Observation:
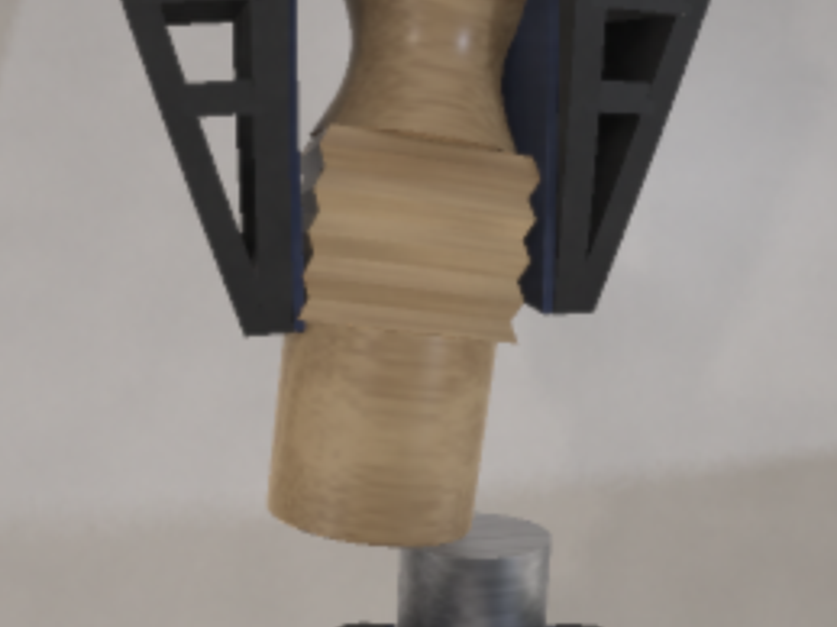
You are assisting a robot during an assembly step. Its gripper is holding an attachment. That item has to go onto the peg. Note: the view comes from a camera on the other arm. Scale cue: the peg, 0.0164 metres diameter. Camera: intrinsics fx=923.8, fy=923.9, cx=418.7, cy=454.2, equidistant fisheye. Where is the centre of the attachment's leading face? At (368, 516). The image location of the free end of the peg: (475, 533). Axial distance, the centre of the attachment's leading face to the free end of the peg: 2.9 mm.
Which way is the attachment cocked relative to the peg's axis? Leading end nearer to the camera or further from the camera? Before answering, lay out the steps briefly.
If it were straight, the attachment would be seen about 74° from end-on
It's seen about 75° from end-on
Its rear end leans 75 - 74 = 1° further from the camera, so its leading end points nearer to the camera
Answer: Nearer
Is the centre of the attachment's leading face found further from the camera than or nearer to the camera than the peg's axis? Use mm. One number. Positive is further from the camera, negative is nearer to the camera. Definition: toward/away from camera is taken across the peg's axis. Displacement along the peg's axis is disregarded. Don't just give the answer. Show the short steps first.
Leading end at (368, 516), peg at (475, 533)
Gap along the axis ≈ 2.9 mm
Pushed straight on, it lands at (368, 543)
Its miss has a component of 11.5 px nearer to the camera
Scale that way ≈ 2.89 px/mm
Offset = 11.5 / 2.89 = 4.0 mm
Answer: -4.0
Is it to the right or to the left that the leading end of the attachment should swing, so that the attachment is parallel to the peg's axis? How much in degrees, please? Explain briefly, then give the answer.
Leading end at (368, 516)
50 mm back along its center line: (430, 27)
If it were straight, that would be at (374, 20)
The difference has a component of 55.5 px to the right
At about 10.15 px/mm, that's 55.5 / 10.15 = 5.5 mm
Its rear end leans asin(5.5 / 50) = 6° that way, so its leading end points to the left
Answer: 6° right
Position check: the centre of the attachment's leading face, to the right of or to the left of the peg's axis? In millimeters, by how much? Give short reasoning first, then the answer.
Leading end at (368, 516), peg at (475, 533)
Gap along the axis ≈ 2.9 mm
Pushed straight on, it lands at (368, 543)
Its miss has a component of 106.4 px to the left
Scale that way ≈ 9.51 px/mm
Offset = 106.4 / 9.51 = 11.2 mm
Answer: 11.2 mm left
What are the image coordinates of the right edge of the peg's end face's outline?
(550, 534)
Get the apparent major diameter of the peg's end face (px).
152
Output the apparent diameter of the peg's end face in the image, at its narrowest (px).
46
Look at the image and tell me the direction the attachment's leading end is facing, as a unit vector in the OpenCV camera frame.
[-0.13, 0.97, 0.19]
